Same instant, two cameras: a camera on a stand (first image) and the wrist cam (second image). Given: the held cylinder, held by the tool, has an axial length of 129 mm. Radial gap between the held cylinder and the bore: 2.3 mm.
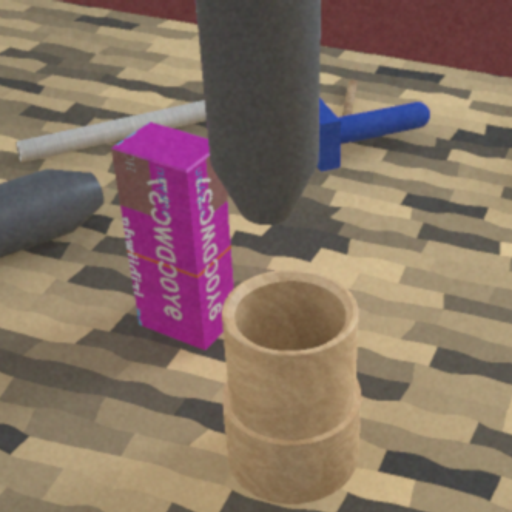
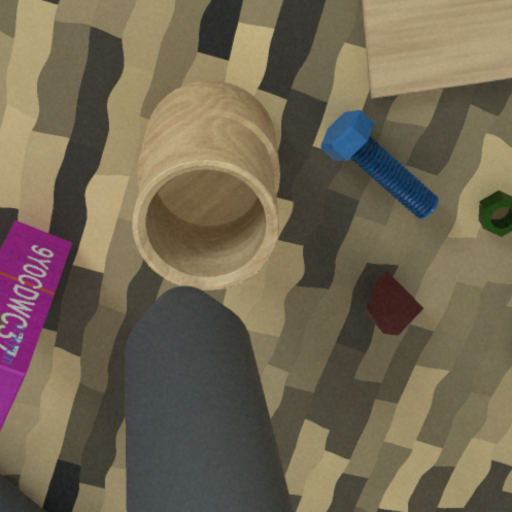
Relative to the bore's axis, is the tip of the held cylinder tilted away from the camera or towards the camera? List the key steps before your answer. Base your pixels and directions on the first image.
Tip at [266, 207]
50 mm back along its center line: [259, 40]
If it were straight, that would be at [259, 28]
The difference has a component of 10.5 px towards the camera
At about 1.77 px/mm, that's 10.5 / 1.77 = 5.9 mm
Its back end leans asin(5.9 / 50) = 7° that way, so its tip points away from the camera
Final answer: Away
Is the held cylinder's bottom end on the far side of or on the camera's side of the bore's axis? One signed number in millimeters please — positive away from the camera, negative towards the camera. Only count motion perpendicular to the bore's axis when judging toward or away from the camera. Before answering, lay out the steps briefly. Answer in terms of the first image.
The first image: tip at [266, 207], bore at [290, 309]
The second image: tip at [183, 312], bore at [205, 228]
Let g be the gap along the axis, d the offset away from the first image's camera, and s the offset to the right in the first image
s ≈ -5.9 mm
In the first image it looks 27.9 mm out along the axis: 0.78 g + 0.63 d + 0.01 s = 27.9
In the second image it looks -4.2 mm across the axis (right is positive): -0.98 d - 0.18 s = -4.2
Solving: g = 31.5 mm, d = 5.4 mm
Final answer: 5.4
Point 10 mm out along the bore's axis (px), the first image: [289, 282]
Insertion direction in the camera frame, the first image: [-0.03, 0.74, 0.68]
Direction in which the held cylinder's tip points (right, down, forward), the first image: [-0.04, 0.65, 0.76]
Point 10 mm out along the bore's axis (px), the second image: [204, 245]
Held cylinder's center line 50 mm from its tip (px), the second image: [201, 454]
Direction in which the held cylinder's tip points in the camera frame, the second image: [-0.12, -0.42, 0.90]
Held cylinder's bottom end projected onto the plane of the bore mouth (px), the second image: [189, 249]
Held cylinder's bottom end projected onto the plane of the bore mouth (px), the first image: [270, 298]
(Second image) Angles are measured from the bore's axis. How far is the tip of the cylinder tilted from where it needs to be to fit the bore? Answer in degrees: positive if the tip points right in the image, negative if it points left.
-7°
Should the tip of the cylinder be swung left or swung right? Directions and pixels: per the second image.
It should be swung right.
